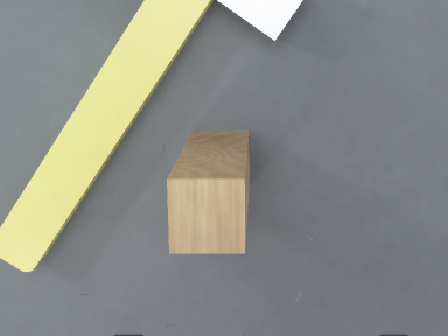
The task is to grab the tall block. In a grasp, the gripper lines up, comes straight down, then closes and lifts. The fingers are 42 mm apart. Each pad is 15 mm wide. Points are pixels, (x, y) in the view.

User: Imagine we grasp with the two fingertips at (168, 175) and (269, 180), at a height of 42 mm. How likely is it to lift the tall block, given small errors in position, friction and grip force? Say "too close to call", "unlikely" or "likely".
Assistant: likely
